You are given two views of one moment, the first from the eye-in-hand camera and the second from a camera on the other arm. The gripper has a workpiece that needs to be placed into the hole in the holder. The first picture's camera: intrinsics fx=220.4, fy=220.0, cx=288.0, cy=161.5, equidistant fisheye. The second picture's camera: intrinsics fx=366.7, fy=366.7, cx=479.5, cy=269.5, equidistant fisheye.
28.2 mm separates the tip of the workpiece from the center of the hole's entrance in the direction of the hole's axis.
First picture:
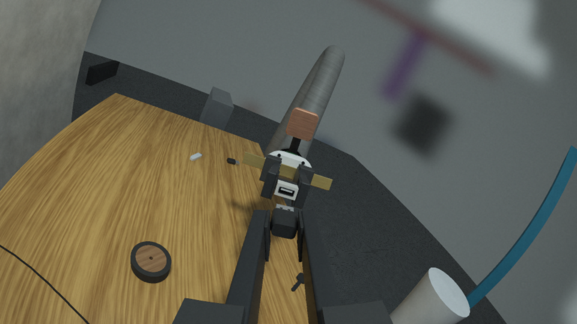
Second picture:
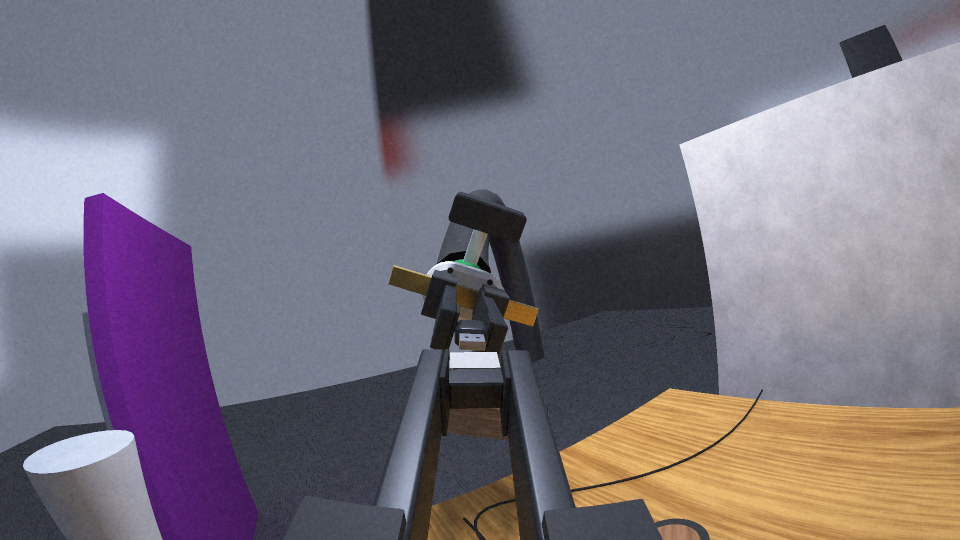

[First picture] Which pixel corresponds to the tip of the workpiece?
(284, 208)

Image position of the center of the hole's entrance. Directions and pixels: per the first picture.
(286, 191)

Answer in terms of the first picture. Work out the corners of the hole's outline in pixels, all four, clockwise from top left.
(279, 186), (294, 191), (292, 196), (278, 192)

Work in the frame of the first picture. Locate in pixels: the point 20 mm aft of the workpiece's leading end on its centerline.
(284, 221)

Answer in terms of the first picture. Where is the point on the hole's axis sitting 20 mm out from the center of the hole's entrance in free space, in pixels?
(287, 198)

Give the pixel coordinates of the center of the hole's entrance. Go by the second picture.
(473, 364)

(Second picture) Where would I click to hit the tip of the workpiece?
(472, 345)

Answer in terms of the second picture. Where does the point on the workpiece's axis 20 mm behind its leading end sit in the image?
(470, 333)

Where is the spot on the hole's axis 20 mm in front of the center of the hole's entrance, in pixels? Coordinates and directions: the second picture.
(471, 343)

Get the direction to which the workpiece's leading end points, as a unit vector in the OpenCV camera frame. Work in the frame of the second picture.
[0.06, 0.12, -0.99]

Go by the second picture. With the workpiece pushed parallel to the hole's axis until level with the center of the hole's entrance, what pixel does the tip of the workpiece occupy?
(475, 375)

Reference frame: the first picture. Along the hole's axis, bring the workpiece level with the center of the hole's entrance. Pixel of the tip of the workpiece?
(283, 197)

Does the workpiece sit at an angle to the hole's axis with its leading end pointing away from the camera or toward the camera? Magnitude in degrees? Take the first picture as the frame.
toward, 5°

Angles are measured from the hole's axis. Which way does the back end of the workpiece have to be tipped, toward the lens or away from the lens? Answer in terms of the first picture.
Toward the lens

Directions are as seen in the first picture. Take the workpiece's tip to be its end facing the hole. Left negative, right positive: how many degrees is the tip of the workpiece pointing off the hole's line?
2°

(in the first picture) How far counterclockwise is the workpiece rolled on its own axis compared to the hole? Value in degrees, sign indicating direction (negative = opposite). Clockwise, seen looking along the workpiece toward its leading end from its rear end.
3

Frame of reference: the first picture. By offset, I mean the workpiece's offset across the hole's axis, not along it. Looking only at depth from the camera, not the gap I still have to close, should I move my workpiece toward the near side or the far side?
Toward the near side.

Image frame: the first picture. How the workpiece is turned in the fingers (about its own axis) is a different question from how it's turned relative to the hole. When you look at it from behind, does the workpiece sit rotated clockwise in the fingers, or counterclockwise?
clockwise

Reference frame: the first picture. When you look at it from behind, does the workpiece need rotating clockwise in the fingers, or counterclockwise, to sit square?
counterclockwise
